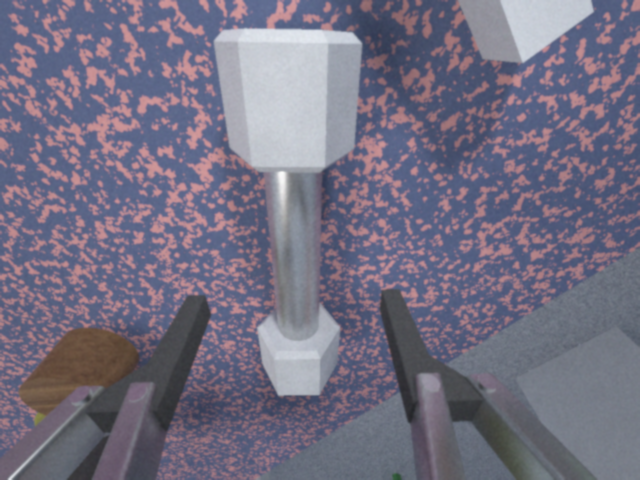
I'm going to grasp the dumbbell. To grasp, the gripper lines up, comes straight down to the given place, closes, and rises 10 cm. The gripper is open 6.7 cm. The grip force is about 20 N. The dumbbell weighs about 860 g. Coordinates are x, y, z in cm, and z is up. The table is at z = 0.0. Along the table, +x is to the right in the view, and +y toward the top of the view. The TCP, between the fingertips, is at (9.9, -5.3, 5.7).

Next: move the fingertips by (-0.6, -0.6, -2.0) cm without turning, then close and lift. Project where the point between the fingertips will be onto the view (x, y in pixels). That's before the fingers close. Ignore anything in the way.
(285, 280)

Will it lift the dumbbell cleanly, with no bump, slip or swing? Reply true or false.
false
